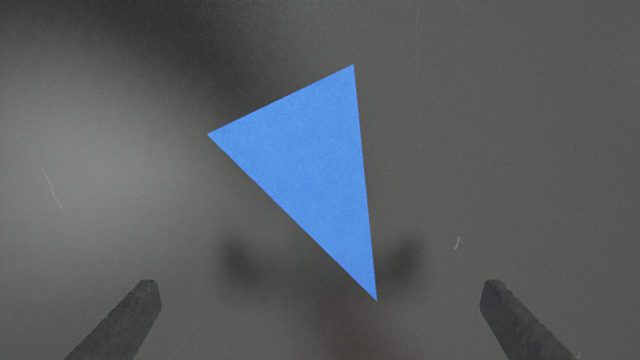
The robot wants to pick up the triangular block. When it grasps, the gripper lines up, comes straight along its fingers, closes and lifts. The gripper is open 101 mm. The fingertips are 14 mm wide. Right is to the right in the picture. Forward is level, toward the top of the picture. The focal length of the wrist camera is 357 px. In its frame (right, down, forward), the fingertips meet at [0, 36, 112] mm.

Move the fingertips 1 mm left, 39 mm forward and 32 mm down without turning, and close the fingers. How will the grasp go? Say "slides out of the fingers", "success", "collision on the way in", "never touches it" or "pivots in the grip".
success
